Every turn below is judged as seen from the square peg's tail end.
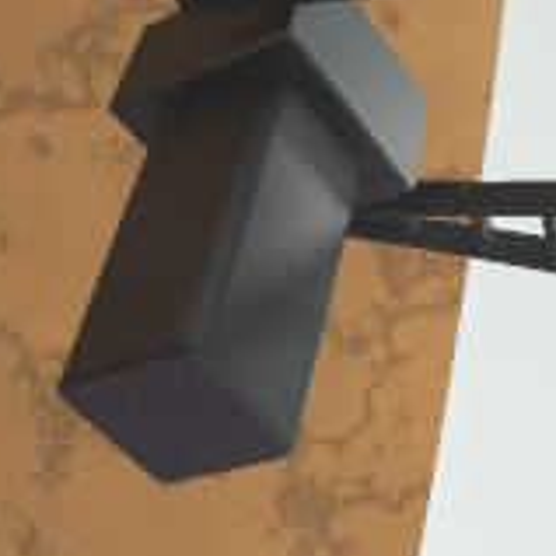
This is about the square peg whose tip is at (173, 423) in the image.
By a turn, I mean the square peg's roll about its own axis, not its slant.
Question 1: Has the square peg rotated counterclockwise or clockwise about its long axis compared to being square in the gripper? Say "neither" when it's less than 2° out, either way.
Clockwise
